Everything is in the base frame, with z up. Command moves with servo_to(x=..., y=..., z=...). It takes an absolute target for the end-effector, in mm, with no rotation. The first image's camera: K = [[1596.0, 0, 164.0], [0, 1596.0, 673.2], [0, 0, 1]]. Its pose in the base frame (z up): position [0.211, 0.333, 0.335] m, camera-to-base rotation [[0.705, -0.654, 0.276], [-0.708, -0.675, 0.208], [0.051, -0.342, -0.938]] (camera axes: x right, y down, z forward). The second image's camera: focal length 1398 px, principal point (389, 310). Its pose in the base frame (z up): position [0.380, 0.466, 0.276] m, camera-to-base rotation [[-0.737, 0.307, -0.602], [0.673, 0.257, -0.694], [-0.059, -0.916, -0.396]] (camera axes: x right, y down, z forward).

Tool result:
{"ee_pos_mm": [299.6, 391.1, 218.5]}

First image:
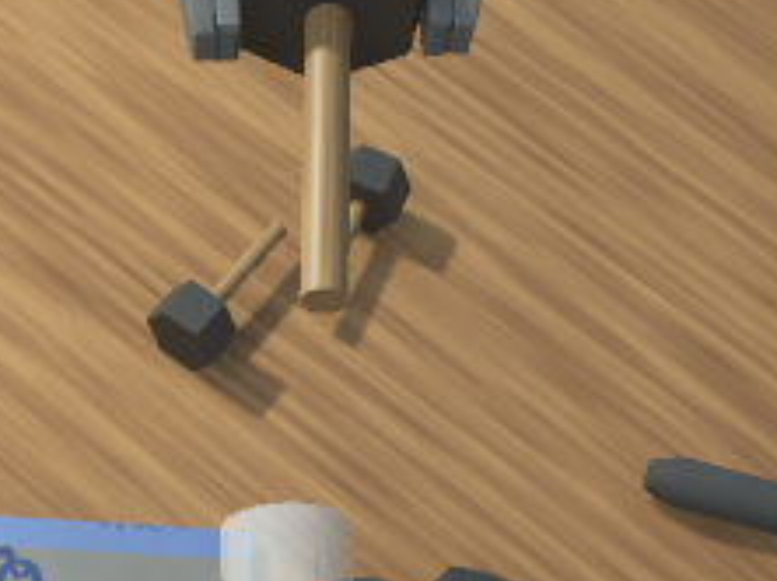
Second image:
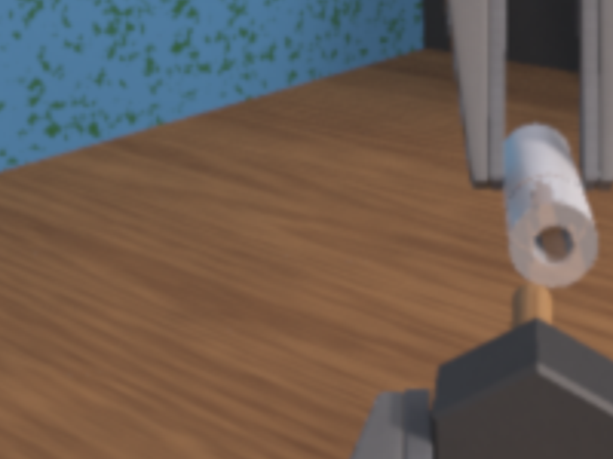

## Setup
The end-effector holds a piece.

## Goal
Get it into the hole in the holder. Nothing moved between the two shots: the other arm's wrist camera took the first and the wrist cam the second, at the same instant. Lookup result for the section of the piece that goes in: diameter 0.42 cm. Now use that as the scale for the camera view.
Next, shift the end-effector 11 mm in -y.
servo_to(x=299.6, y=380.1, z=218.5)
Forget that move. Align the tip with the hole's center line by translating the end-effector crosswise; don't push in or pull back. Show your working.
Now at [299.6, 391.1, 218.5]
Move by [-2.6, 2.6, -0.2]
x: 299.6 - 2.6 = 297.0
y: 391.1 + 2.6 = 393.7
z: 218.5 - 0.2 = 218.3
=> servo_to(x=297.0, y=393.7, z=218.3)
